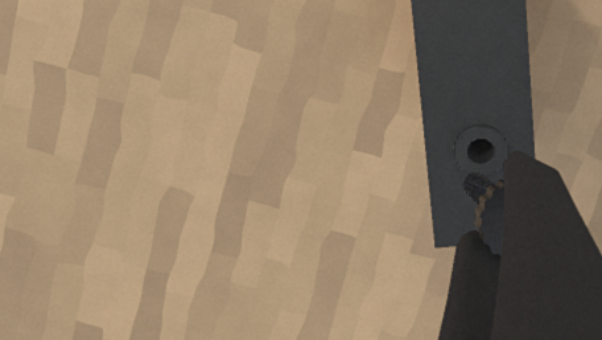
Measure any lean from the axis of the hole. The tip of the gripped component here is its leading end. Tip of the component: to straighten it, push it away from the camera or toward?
Toward
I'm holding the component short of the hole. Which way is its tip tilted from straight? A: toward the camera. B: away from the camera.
B
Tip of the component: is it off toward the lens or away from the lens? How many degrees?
Away from the lens, 18°
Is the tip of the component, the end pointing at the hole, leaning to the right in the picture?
No
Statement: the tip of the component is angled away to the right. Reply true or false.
false
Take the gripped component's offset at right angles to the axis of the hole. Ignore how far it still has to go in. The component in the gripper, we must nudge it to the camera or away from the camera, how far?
Away from the camera, 1 mm.
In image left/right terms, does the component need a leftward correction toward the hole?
No
